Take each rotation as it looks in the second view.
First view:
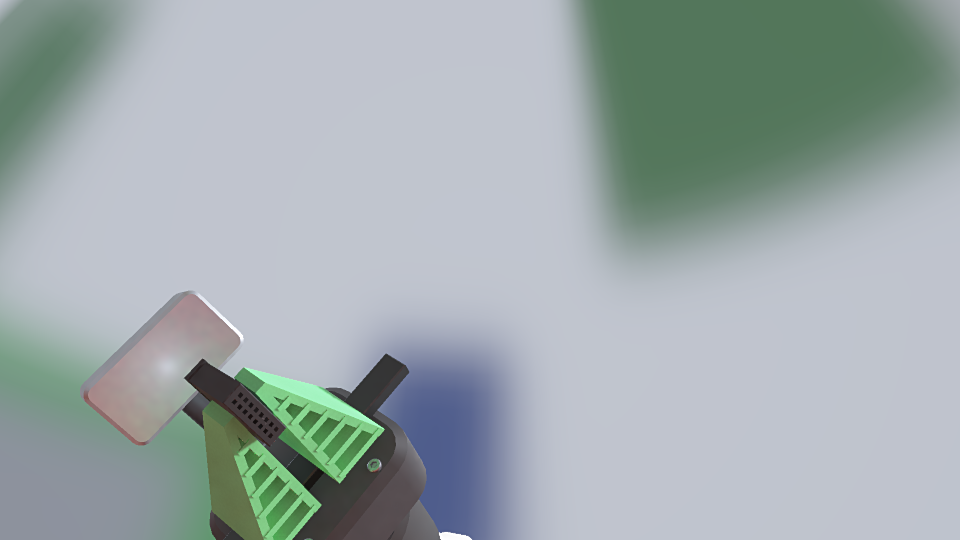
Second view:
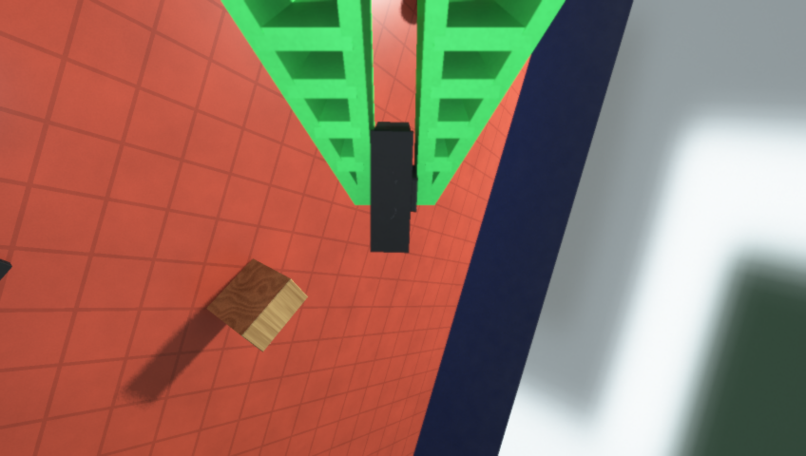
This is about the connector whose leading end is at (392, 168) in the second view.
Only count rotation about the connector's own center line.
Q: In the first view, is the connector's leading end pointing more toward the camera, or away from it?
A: toward
